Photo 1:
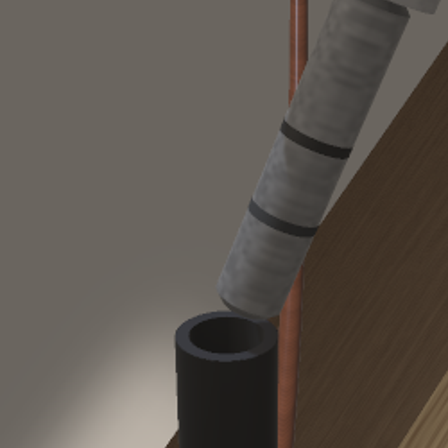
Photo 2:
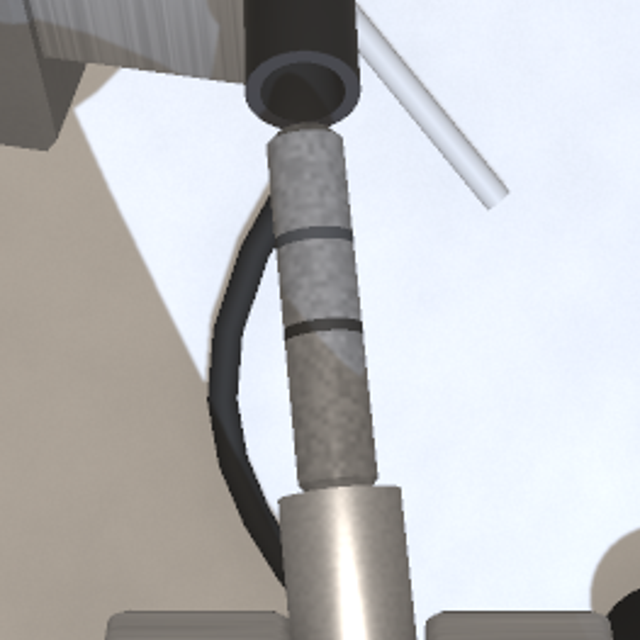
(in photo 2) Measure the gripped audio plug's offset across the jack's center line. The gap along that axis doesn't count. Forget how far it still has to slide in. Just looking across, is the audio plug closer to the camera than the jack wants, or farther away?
farther away

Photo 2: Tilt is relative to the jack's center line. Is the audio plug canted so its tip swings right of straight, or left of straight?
Left

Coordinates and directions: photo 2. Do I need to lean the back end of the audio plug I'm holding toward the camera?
Yes.

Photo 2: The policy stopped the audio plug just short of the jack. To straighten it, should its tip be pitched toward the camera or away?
Its tip should be pitched away from the camera.
